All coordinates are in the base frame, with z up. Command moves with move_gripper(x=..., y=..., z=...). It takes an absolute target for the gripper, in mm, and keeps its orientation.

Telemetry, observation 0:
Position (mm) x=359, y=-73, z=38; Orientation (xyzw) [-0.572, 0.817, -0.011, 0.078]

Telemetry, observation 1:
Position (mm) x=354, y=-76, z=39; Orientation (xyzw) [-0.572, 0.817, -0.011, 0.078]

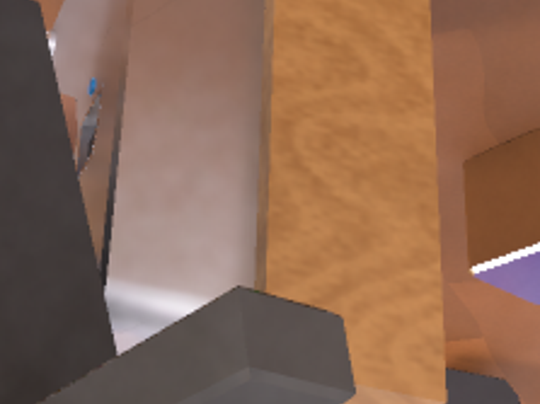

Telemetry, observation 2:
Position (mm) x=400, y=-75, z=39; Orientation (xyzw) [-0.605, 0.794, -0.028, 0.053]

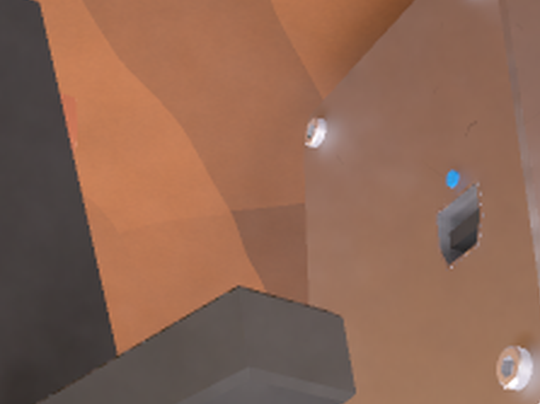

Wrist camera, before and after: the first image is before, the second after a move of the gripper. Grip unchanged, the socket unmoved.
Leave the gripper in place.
move_gripper(x=400, y=-75, z=39)

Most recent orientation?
[-0.605, 0.794, -0.028, 0.053]

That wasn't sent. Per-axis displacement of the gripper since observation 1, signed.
x=46, y=1, z=0
